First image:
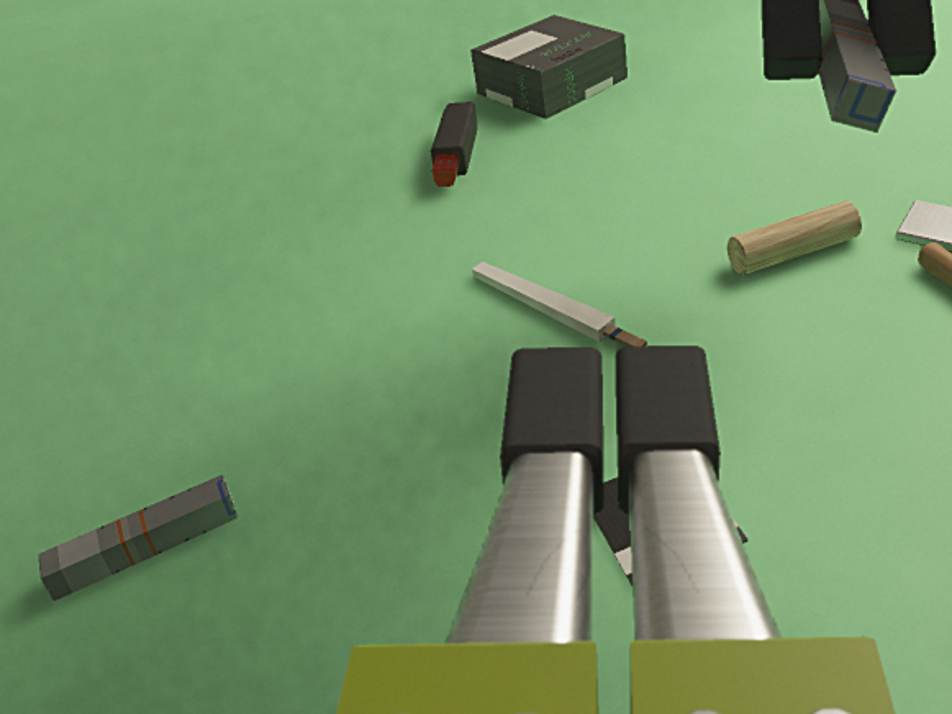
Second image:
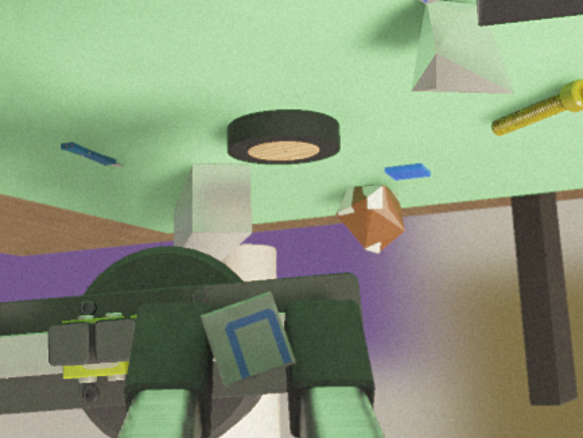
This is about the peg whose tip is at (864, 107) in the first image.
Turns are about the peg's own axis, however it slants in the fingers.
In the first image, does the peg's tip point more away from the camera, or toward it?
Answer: Toward
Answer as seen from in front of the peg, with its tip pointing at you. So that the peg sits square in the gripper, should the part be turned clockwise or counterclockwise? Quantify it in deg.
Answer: 18.3 deg counterclockwise
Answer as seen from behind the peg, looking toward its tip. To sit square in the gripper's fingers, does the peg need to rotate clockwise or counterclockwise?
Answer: Clockwise
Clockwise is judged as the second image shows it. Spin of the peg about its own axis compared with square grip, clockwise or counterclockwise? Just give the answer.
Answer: Counterclockwise
